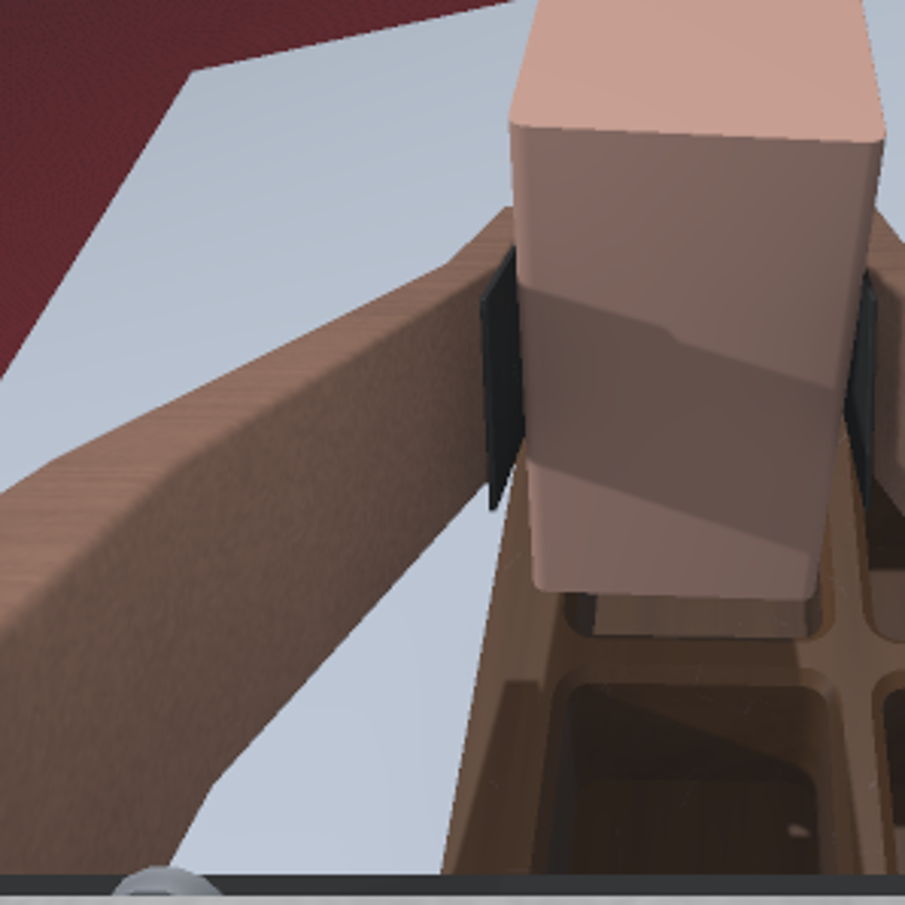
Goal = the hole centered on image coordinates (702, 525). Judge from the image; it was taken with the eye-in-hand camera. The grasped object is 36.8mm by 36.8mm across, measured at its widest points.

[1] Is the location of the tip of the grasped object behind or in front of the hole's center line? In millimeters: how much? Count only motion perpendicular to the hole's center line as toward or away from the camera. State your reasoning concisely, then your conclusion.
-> Tip at [678, 485], hole at [702, 525]
Gap along the axis ≈ 38.0 mm
Pushed straight in, it lands at [679, 638]
Its miss has a component of 113.3 px toward the viewer
Scale that way ≈ 5.17 px/mm
Offset = 113.3 / 5.17 = 21.9 mm
Final answer: 21.9 mm in front

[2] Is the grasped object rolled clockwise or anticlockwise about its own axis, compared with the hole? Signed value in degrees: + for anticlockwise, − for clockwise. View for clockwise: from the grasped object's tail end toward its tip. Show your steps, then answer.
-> Across its tip, its midline runs from [548, 480] to [808, 489]
Matched to the hole, that would run from [548, 479] to [808, 490]
So it's rolled about 0°
Final answer: 0

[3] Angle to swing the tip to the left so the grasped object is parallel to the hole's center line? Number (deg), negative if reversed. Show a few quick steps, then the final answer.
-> Tip at [678, 485]
50 mm back along its center line: [693, 202]
If it were straight, that would be at [677, 208]
The difference has a component of 15.5 px to the right
At about 8.51 px/mm, that's 15.5 / 8.51 = 1.8 mm
Its tail end leans asin(1.8 / 50) = 2° that way, so its tip points to the left
Final answer: -2

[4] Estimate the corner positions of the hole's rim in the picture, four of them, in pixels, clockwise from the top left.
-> [596, 433], [813, 437], [824, 631], [573, 626]
